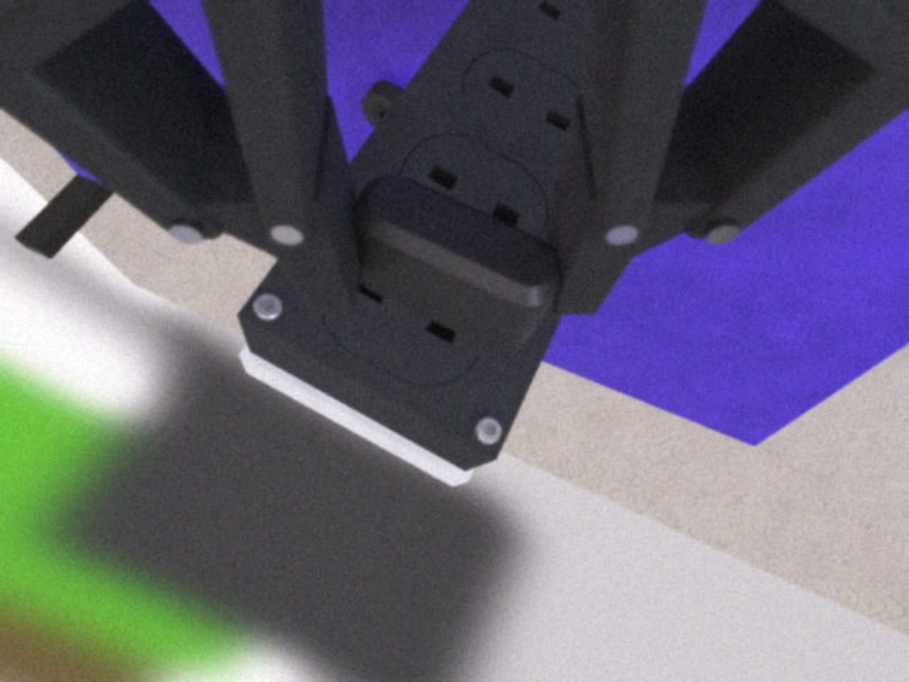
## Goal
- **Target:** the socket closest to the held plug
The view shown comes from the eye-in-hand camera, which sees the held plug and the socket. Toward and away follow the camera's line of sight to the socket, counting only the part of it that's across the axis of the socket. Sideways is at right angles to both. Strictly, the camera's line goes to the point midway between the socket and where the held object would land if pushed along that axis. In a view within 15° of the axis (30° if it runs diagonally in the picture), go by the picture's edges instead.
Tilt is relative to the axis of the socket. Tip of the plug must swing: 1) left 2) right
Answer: 1
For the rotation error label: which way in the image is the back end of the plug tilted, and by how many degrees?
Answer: Left, 8.1°
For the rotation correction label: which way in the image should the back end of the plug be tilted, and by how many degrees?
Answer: Right, 8.1°
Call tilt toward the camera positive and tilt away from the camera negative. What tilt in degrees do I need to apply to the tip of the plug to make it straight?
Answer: -2.0°
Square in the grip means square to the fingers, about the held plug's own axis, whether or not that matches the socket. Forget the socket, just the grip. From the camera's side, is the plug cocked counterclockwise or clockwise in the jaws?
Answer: clockwise
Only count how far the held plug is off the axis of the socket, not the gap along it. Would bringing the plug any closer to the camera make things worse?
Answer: Yes
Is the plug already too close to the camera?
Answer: Yes
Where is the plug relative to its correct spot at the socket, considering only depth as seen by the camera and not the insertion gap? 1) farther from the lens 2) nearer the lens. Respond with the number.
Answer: 2
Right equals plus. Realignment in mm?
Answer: -9.7 mm
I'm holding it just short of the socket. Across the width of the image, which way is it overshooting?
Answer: To the right.
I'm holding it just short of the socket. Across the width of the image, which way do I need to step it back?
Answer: To the left.
